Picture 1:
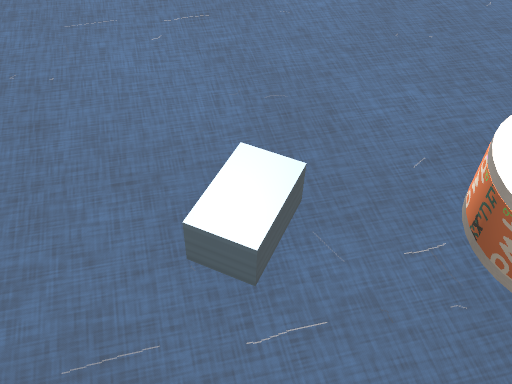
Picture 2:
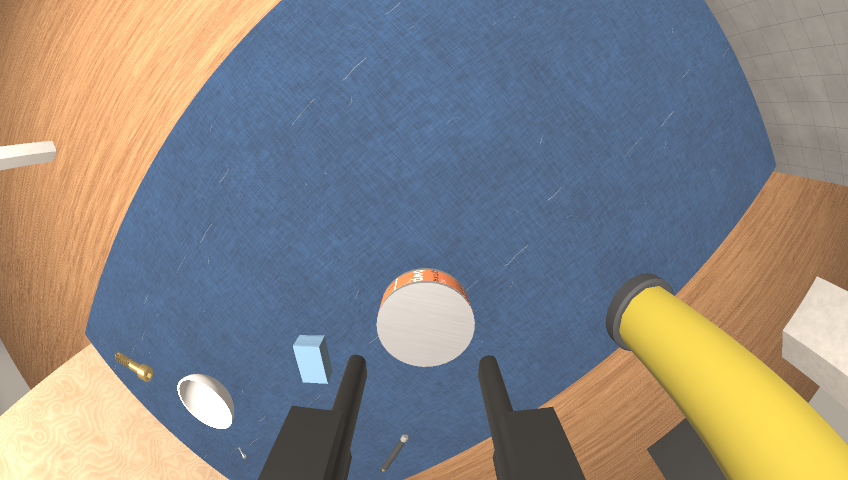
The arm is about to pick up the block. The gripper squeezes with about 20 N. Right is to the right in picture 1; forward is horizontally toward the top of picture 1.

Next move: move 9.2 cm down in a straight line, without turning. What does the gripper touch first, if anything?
Nothing
